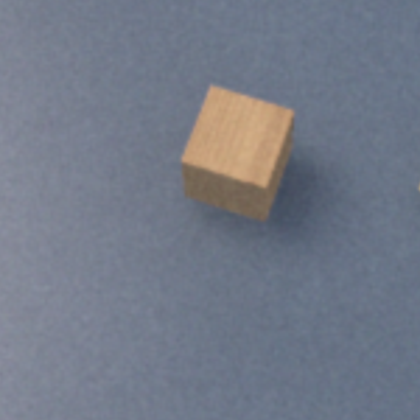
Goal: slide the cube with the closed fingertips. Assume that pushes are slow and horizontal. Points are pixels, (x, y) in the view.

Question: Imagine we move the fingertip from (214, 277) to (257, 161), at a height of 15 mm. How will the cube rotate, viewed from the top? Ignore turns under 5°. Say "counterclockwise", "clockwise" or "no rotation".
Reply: counterclockwise
